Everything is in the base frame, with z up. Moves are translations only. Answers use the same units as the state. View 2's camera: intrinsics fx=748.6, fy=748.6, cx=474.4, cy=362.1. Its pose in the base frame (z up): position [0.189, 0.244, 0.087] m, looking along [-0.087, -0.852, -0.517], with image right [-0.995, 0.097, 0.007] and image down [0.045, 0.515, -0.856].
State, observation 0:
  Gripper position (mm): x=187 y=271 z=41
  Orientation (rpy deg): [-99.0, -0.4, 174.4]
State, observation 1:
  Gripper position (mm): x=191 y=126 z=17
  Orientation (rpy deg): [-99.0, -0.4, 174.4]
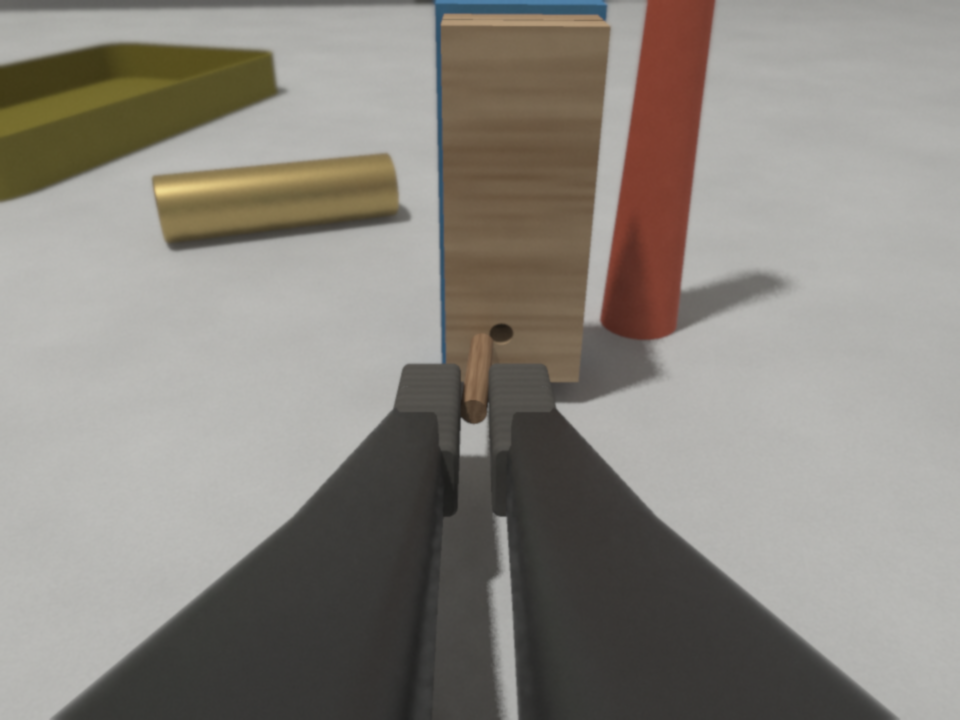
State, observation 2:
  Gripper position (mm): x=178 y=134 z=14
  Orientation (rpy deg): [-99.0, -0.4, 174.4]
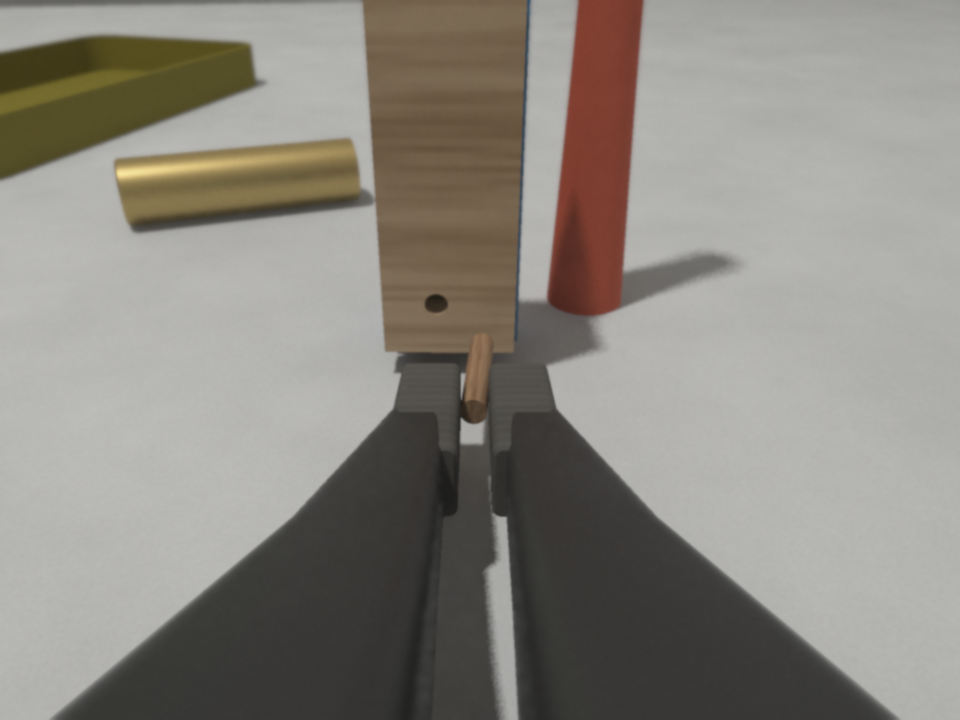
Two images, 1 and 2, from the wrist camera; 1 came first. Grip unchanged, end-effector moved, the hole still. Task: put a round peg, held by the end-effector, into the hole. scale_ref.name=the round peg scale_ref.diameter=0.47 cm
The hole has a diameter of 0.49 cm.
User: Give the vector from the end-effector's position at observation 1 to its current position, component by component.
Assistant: x=-13 y=8 z=-3
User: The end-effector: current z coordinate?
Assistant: 14
